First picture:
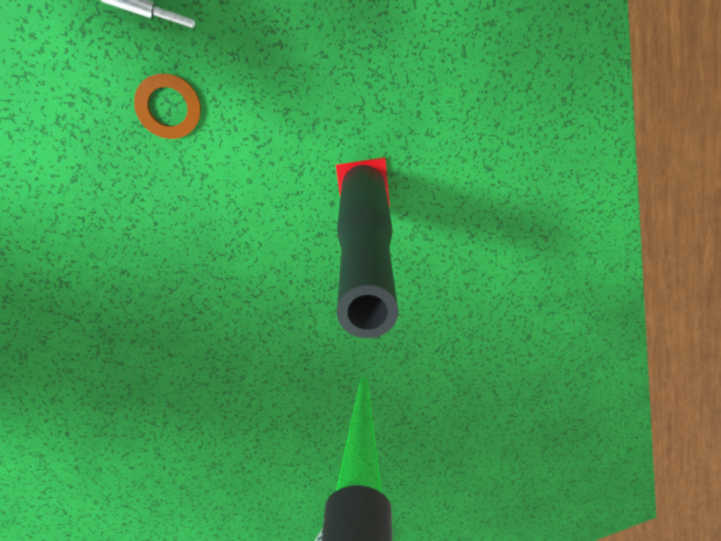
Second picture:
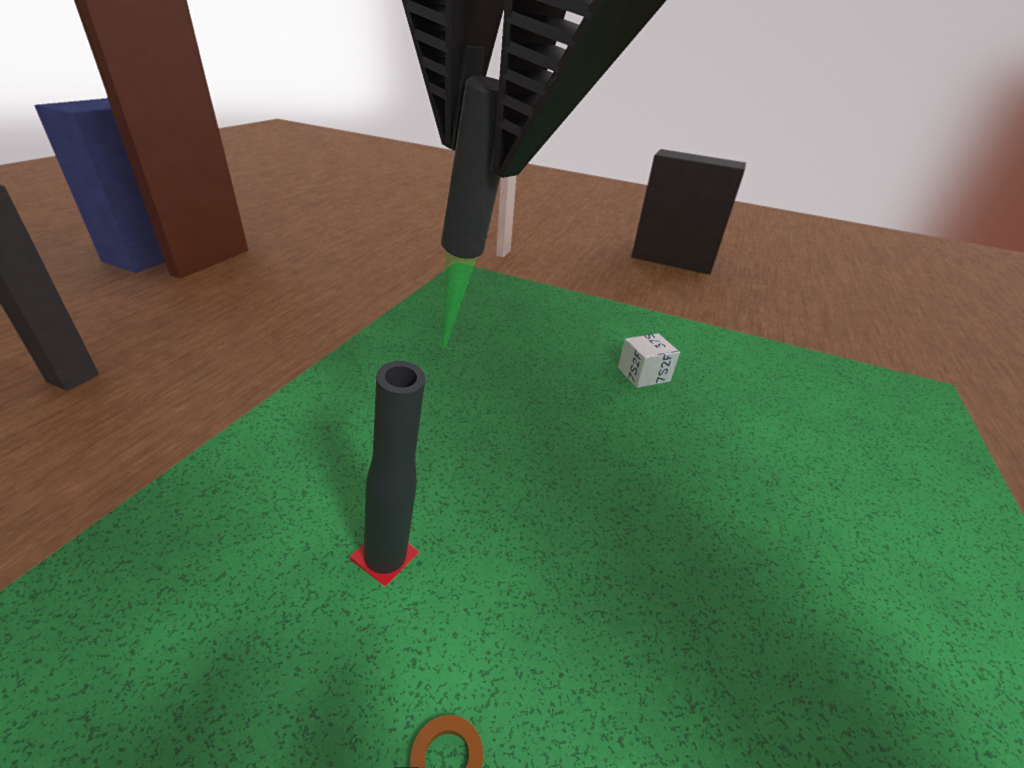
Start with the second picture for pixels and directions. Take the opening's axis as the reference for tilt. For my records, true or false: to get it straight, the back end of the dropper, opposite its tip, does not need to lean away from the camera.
False
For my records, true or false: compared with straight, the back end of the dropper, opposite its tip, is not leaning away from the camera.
True
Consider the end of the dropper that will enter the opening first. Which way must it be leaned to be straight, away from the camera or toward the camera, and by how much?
Toward the camera, 2°
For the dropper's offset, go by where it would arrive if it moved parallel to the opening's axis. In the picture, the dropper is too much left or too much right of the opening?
Too much right
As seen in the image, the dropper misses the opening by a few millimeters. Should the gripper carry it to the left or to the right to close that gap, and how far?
To the left, 15 mm
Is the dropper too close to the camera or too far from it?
Too far
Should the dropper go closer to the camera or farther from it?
Closer
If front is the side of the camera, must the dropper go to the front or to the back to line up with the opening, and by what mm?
To the front, 14 mm.
